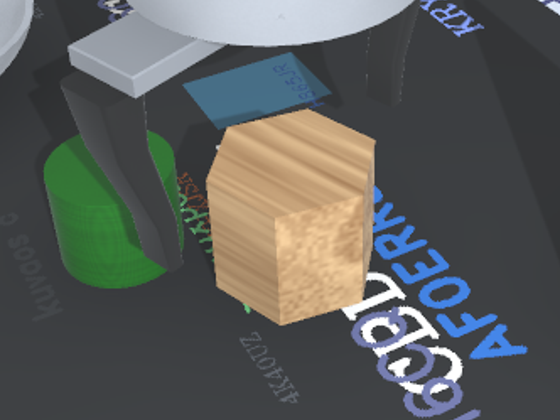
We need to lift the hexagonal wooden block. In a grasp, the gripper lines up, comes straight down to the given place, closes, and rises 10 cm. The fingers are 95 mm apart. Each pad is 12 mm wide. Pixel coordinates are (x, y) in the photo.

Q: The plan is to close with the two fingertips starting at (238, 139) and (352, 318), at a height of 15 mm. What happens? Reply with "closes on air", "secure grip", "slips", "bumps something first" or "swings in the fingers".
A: secure grip
